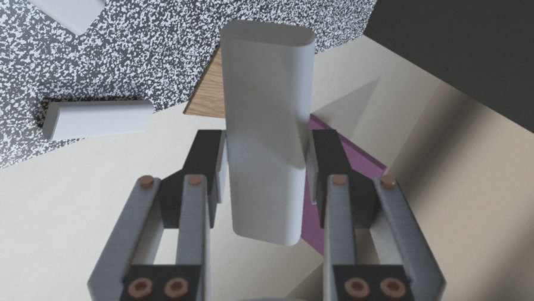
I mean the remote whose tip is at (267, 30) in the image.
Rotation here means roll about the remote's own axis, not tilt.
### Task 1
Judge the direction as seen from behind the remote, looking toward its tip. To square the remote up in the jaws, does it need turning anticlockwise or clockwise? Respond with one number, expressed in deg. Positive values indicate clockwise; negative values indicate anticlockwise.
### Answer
16
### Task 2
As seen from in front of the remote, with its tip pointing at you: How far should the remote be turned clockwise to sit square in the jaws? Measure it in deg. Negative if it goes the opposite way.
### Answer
-16
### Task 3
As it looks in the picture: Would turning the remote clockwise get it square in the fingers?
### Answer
No
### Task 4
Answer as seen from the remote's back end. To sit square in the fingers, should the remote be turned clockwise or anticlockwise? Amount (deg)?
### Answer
16° clockwise
